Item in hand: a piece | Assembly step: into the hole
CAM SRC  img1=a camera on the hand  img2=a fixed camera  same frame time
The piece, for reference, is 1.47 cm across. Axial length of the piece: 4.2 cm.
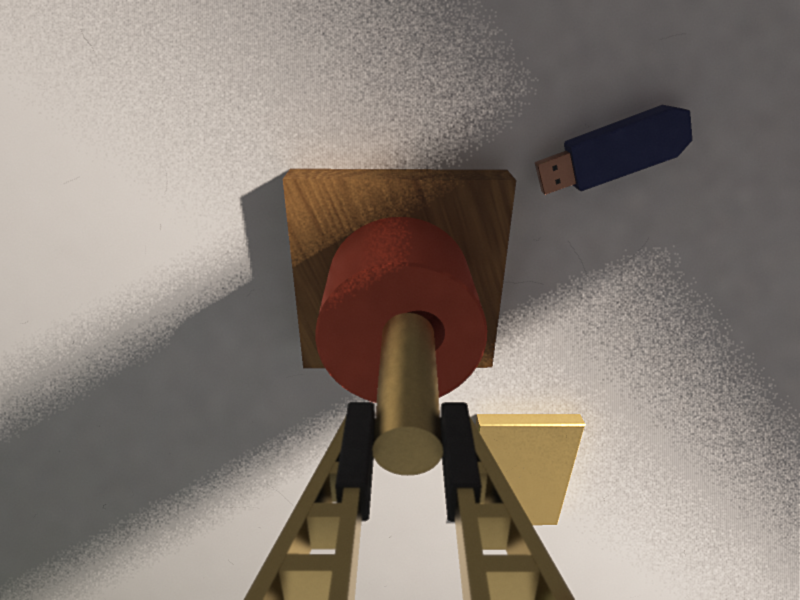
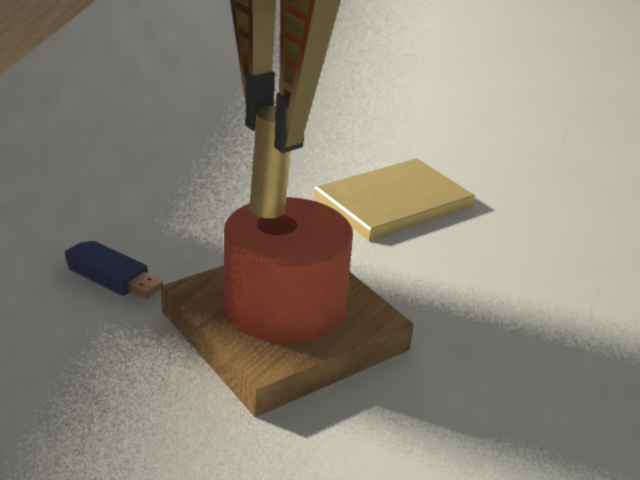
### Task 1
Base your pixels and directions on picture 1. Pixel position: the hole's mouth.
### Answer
(417, 334)
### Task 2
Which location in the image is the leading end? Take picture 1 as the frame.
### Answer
(408, 334)
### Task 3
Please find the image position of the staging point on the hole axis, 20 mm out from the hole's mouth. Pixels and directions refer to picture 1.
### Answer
(421, 373)
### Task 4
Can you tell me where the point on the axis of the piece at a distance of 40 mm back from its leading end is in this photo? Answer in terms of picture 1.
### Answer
(407, 443)
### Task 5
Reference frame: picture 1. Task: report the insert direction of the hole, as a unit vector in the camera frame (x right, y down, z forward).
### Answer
[-0.02, -0.49, 0.87]
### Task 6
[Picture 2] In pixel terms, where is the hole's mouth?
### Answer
(277, 224)
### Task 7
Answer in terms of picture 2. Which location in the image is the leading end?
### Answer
(267, 208)
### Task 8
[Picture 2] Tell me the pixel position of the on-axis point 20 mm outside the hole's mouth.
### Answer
(278, 183)
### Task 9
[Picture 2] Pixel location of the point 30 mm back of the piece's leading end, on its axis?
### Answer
(273, 143)
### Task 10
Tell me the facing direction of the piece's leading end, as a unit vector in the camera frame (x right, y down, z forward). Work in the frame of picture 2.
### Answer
[-0.11, 0.83, 0.54]
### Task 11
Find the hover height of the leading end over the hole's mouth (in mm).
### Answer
11.9 mm
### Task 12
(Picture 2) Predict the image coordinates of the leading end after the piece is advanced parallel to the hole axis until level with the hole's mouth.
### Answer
(266, 233)
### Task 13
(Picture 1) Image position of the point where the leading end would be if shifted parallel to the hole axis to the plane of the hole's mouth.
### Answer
(406, 313)
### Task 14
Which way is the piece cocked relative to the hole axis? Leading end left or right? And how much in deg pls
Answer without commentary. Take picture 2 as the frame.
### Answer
Left, 3°
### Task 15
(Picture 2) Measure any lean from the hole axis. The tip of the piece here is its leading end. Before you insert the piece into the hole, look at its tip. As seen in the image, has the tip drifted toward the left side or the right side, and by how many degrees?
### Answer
The left side, 3 degrees
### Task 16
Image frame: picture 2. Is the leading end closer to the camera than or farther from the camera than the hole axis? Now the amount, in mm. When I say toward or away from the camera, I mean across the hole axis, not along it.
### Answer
Closer, 7.2 mm
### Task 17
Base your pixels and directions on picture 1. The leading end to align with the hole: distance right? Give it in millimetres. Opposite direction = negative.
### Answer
2.9
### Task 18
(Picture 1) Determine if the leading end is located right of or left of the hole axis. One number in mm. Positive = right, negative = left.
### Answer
-2.9
